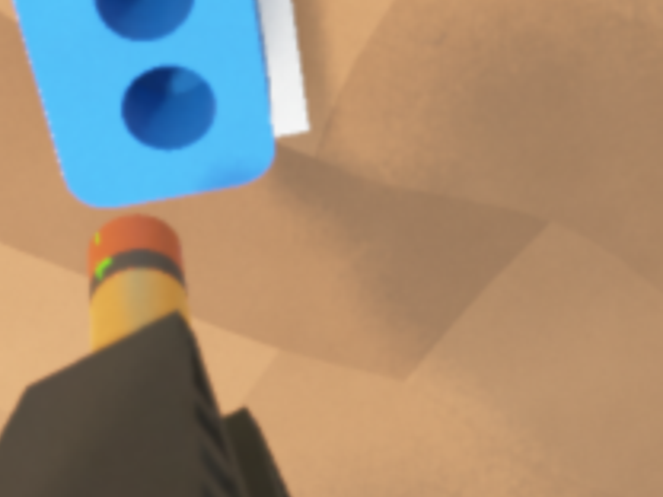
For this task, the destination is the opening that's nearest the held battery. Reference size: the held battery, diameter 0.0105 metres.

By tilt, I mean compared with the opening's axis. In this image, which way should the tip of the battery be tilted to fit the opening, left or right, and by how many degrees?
Right, 5 degrees
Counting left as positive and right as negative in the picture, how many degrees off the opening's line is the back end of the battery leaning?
-5°
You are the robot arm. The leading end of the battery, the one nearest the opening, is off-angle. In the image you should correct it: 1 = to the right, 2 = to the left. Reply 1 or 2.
1
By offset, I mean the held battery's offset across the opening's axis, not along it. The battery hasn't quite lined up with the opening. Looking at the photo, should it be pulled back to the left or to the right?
It should be pulled back to the right.
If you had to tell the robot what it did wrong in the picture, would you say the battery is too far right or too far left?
I'd say it's too far left.
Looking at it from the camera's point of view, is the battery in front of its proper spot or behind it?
behind
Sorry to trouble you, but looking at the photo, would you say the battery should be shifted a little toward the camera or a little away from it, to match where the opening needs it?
toward
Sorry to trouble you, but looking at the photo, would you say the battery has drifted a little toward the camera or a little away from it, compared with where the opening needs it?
away
